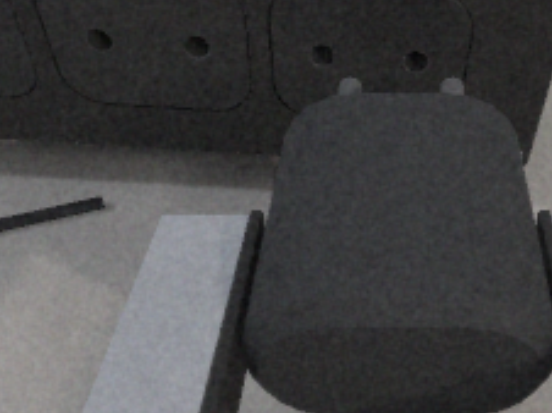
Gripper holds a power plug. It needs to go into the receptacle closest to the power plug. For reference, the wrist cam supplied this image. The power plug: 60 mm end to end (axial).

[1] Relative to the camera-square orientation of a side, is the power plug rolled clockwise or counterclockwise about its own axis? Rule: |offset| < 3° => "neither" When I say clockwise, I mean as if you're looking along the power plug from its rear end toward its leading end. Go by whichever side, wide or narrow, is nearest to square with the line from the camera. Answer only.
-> neither
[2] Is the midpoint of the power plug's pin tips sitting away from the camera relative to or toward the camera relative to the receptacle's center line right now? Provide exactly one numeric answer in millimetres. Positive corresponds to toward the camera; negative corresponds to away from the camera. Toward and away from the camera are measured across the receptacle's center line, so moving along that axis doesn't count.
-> 2
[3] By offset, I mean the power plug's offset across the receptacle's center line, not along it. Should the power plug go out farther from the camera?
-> Yes
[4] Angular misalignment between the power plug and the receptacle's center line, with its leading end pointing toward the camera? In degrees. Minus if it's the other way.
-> -0.6
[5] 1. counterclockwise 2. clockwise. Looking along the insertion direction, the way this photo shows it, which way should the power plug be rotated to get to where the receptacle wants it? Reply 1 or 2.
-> 2
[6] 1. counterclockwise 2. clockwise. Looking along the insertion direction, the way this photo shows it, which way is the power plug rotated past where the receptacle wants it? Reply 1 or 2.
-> 1
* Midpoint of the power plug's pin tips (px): [401, 85]
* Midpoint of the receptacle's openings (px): [369, 59]
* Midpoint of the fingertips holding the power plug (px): [400, 231]
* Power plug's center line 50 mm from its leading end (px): [400, 307]
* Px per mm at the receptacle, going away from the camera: 4.2
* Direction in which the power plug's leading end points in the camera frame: [0.00, -0.68, 0.74]
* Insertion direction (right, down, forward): [0.01, -0.68, 0.73]
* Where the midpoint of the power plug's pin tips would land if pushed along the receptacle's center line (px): [401, 54]
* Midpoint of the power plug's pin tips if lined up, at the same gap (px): [366, 90]
